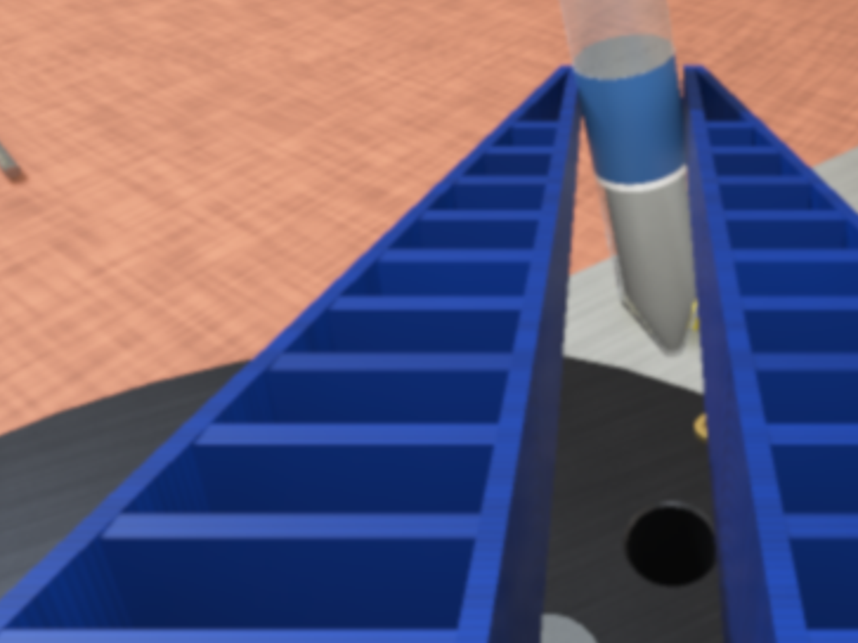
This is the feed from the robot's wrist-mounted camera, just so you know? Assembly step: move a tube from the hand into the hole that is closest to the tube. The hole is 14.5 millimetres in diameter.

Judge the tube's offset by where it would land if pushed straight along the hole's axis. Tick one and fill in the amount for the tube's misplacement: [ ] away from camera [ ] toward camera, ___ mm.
Away from camera, 4.5 mm
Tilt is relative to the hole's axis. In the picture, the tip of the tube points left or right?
right
